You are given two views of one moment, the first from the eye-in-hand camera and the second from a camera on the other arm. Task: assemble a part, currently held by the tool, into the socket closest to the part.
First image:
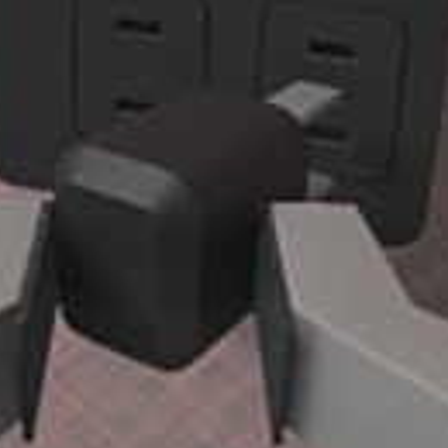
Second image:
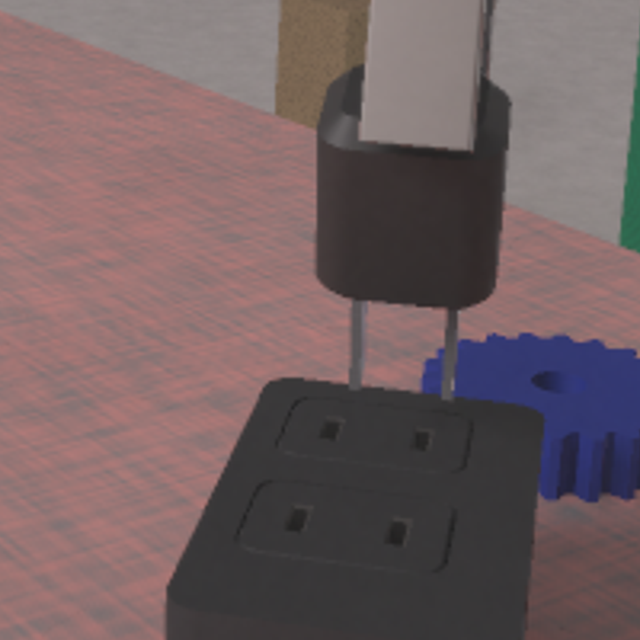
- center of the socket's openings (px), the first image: (328, 94)
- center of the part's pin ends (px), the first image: (317, 134)
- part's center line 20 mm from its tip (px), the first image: (243, 183)
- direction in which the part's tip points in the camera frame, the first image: [0.59, -0.30, 0.75]
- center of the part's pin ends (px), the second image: (402, 382)
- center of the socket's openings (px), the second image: (376, 433)
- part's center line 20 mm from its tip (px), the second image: (408, 267)
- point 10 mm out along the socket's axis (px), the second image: (381, 366)
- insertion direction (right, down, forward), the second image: [-0.05, 0.97, 0.24]
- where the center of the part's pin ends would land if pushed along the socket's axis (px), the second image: (398, 436)
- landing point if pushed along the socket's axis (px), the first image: (325, 114)
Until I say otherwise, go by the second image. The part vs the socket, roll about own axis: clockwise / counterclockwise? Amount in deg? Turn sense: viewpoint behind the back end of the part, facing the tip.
1 degree counterclockwise
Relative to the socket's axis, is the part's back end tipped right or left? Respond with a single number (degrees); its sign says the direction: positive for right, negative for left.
-1
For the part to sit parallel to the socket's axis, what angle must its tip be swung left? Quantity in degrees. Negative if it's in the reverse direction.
1
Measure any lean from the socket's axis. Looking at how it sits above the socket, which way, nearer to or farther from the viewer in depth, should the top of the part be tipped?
Away from the viewer
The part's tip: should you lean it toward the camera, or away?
toward
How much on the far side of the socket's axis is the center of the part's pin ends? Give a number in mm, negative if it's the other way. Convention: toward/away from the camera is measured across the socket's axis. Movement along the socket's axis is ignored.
-0.4
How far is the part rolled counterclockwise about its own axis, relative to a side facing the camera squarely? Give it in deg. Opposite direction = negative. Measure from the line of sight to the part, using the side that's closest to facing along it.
-5
